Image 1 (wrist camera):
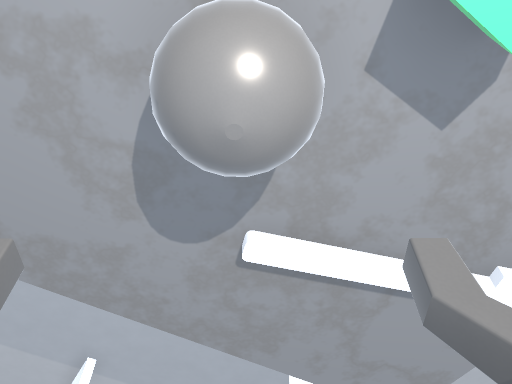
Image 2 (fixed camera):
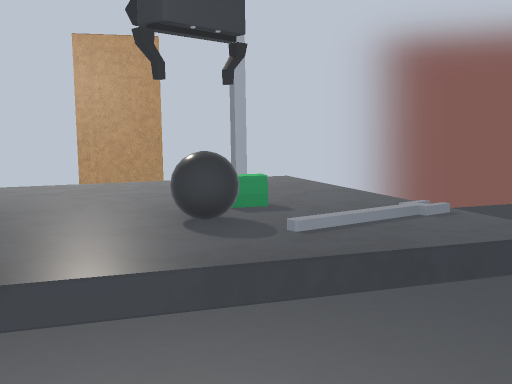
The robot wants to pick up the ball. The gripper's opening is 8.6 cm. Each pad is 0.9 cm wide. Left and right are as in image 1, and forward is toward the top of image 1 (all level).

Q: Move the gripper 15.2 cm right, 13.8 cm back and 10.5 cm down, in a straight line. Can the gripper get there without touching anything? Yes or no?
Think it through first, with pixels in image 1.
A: Path of the gripper's tip: (212, 254) to (502, 303)
Height above the table: 14.3 cm to 3.7 cm
Nothing is in the way.
Answer: Yes
